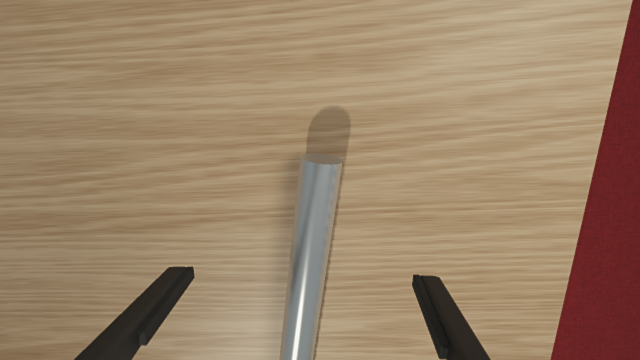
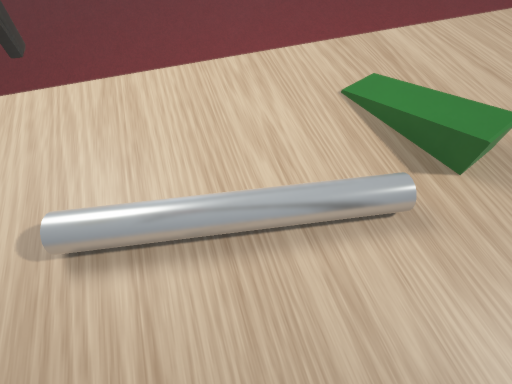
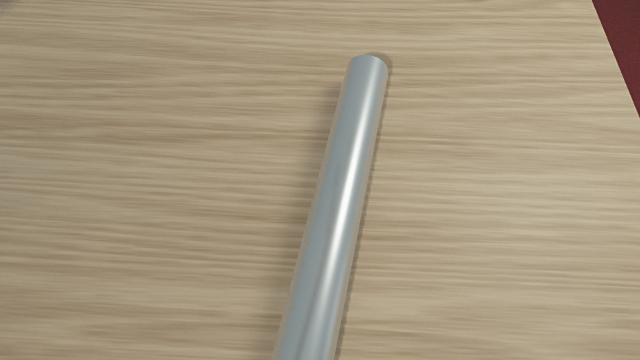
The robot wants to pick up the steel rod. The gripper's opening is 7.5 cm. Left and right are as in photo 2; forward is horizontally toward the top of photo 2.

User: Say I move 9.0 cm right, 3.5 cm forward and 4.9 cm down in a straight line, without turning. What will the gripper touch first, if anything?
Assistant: Nothing
